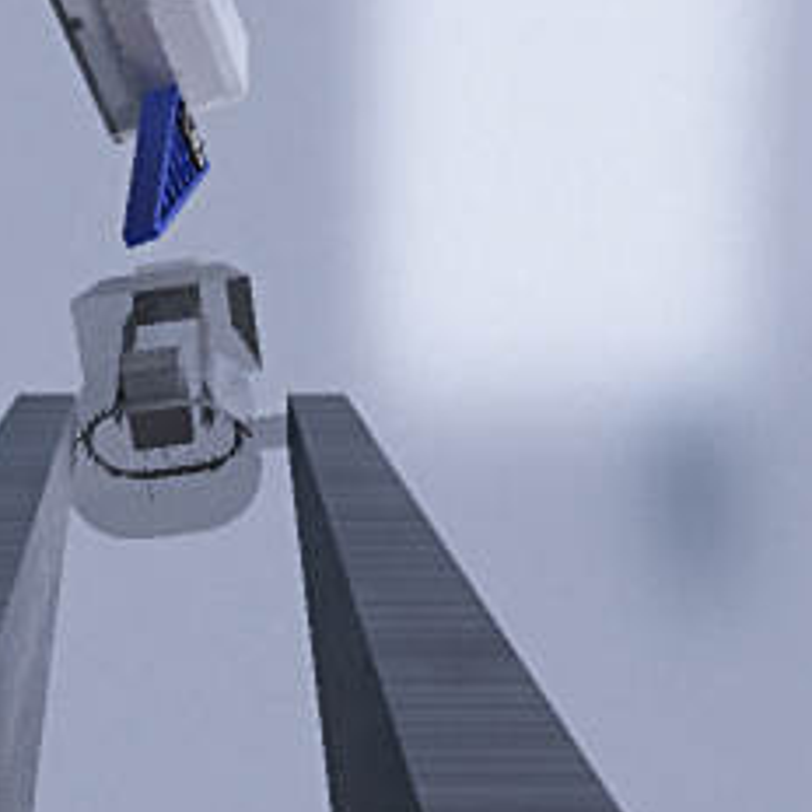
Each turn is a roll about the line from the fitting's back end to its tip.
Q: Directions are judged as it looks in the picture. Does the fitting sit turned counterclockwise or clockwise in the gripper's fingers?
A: Counterclockwise

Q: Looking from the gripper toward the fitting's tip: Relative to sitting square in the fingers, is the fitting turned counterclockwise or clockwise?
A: Counterclockwise

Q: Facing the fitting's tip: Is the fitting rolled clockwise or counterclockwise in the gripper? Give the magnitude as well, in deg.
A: Clockwise, 9 degrees

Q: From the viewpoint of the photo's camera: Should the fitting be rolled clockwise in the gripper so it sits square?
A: Yes
